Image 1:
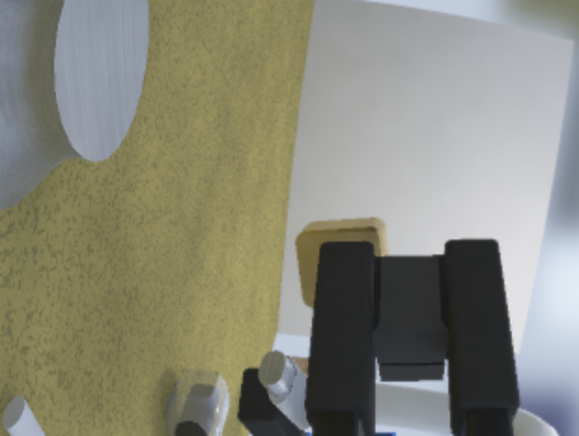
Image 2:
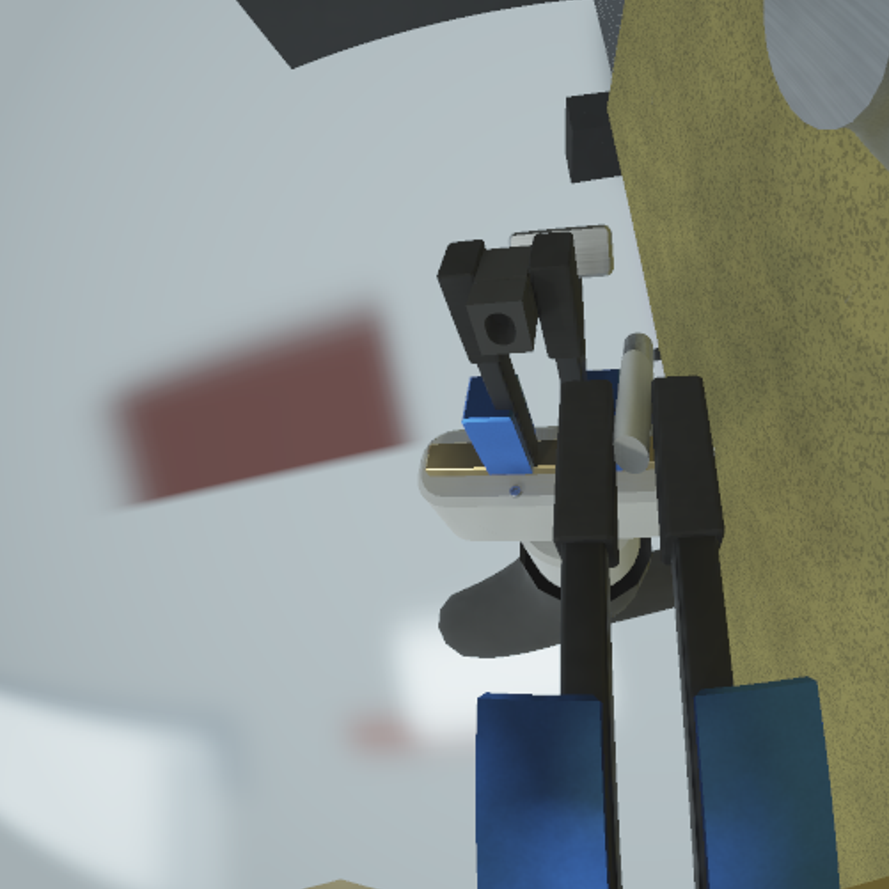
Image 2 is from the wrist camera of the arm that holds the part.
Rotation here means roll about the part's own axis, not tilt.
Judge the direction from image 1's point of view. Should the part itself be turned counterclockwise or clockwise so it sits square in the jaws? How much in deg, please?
8° counterclockwise
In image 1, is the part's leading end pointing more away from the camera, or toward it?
Toward
